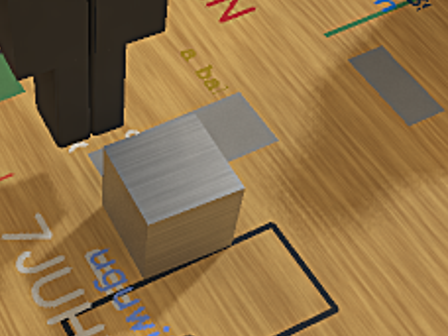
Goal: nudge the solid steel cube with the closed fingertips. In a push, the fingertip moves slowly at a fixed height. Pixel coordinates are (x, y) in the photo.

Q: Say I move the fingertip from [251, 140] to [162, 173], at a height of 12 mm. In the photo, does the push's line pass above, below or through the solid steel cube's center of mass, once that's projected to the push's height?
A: Above it

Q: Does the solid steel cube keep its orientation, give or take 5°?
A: No.
